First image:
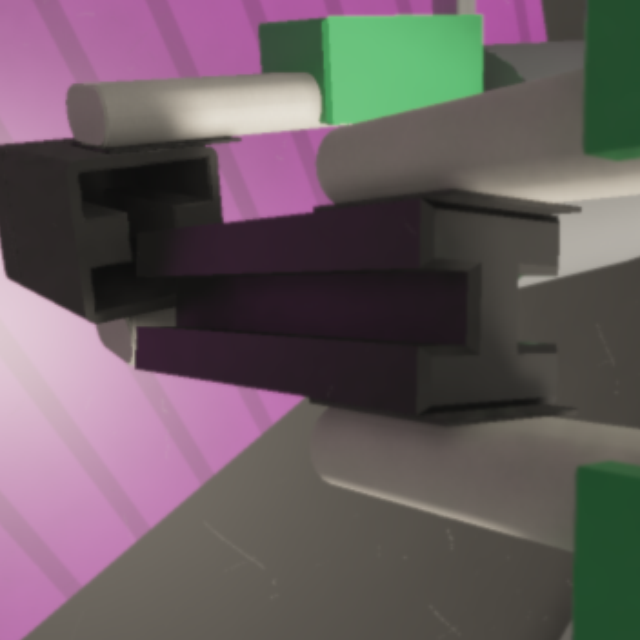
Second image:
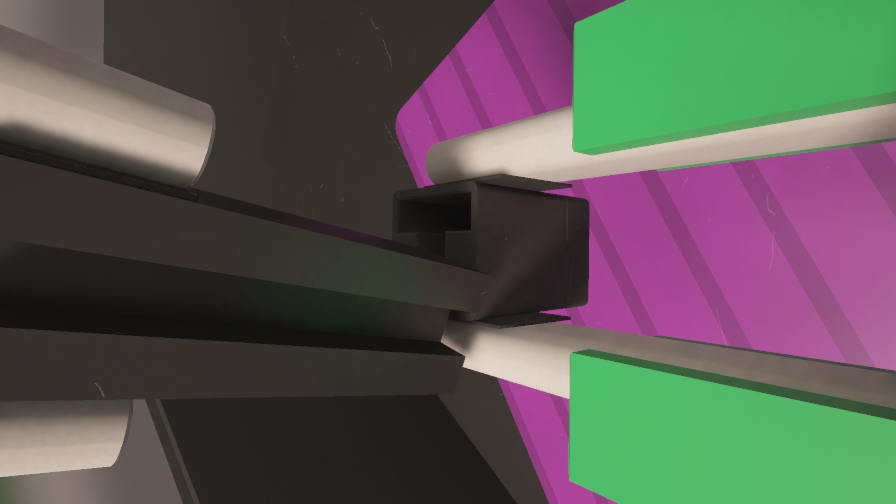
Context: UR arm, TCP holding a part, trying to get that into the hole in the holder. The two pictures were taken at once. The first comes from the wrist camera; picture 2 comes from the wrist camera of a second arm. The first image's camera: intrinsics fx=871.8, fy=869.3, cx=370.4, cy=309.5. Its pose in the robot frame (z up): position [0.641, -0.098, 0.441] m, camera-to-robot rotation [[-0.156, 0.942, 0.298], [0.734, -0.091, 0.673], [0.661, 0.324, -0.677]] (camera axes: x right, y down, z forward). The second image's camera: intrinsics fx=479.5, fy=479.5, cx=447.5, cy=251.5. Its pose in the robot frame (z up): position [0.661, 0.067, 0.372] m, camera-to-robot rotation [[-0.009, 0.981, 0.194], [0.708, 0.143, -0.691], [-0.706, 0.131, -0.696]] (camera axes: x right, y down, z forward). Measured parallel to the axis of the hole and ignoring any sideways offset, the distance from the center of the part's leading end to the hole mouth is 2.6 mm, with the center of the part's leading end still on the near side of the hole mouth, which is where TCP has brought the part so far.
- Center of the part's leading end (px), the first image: (194, 302)
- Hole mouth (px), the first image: (153, 233)
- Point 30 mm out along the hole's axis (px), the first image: (236, 257)
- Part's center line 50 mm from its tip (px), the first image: (351, 305)
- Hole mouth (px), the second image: (430, 250)
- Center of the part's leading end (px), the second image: (437, 315)
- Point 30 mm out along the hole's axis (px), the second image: (314, 249)
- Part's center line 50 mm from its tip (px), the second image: (204, 282)
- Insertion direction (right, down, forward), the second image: [0.73, 0.01, 0.68]
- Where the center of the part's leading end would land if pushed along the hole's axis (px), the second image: (445, 314)
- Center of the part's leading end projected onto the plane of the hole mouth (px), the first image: (188, 299)
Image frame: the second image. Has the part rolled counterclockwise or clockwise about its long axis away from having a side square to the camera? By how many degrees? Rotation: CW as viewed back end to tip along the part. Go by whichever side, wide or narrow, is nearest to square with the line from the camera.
Clockwise, 14 degrees
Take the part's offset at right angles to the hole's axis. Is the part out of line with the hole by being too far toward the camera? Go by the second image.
Yes
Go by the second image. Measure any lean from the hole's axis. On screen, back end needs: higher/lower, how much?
Lower, 11°
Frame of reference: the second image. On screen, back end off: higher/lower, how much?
Higher, 11°
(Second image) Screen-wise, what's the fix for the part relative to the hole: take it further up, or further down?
Take it further up on the screen.
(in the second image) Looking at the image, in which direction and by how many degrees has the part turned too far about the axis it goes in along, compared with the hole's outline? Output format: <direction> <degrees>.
clockwise 13
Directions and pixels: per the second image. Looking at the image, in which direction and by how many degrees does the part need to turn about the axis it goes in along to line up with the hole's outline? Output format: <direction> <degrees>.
counterclockwise 13
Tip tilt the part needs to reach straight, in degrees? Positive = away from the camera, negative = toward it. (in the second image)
-2°
